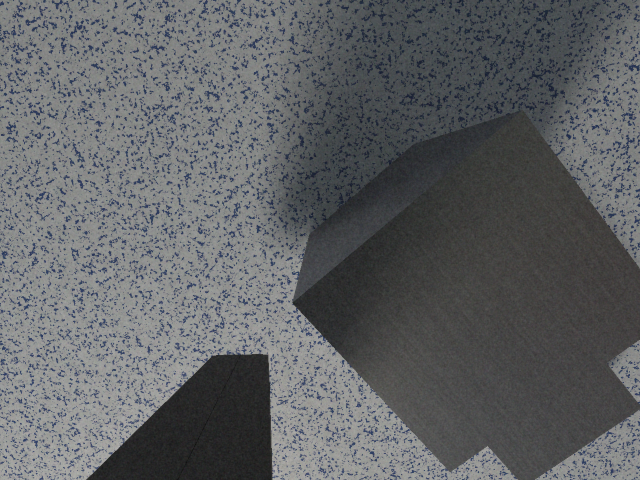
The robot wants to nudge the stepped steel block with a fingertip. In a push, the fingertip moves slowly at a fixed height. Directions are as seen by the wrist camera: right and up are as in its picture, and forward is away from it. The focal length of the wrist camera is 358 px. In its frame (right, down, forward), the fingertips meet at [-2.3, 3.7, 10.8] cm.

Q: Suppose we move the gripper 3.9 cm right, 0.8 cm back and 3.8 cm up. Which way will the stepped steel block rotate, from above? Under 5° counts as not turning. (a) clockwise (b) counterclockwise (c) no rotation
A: a
